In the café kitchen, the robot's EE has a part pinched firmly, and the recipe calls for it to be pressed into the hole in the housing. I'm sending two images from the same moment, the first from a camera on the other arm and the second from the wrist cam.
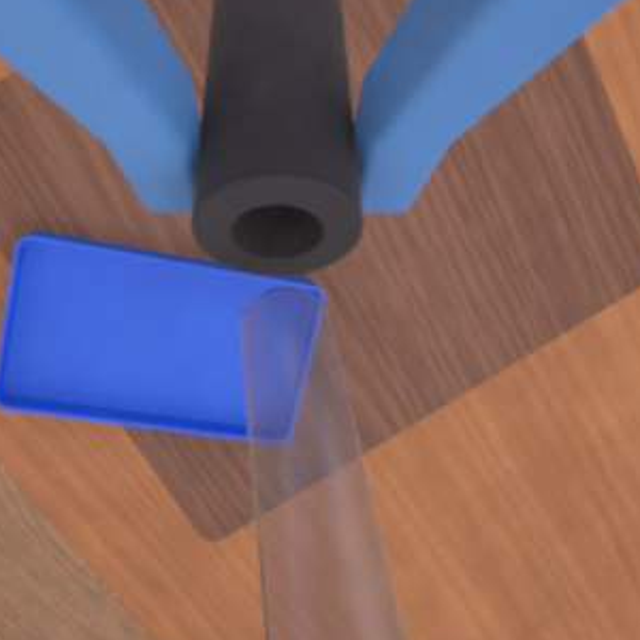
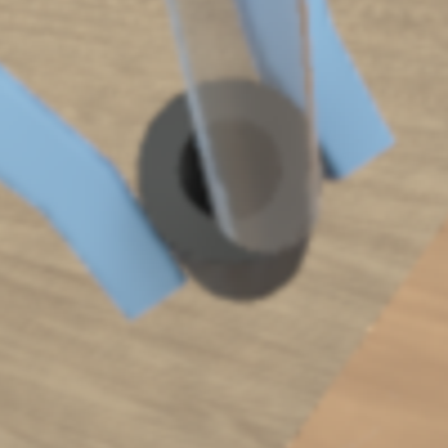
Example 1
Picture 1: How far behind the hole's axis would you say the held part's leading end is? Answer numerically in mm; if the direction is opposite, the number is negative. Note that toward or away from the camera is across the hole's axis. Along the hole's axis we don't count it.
7.7
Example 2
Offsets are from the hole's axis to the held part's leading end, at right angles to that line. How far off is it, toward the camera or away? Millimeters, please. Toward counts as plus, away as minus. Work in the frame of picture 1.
-7.7 mm
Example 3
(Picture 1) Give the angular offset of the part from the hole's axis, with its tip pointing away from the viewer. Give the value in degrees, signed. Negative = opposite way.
16
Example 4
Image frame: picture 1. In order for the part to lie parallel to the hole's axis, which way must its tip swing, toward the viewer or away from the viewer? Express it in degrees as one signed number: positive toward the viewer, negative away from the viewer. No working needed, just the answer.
16
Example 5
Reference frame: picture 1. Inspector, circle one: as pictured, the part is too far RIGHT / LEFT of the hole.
Right
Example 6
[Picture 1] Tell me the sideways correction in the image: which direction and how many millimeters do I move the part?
Left, 0.8 mm
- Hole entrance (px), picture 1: (277, 233)
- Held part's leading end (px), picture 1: (283, 315)
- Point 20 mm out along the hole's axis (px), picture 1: (277, 367)
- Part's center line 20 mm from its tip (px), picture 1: (302, 440)
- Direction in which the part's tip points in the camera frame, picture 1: [-0.11, -0.64, 0.76]
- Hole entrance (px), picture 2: (229, 169)
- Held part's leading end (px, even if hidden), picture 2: (268, 205)
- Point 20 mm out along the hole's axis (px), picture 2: (224, 140)
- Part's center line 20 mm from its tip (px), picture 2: (257, 128)
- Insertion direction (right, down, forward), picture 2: [0.04, 0.29, 0.96]
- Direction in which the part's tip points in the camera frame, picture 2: [0.09, 0.55, 0.83]
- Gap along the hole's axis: 9.0 mm
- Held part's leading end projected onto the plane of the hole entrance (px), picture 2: (269, 215)
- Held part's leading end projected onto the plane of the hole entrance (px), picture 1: (283, 262)
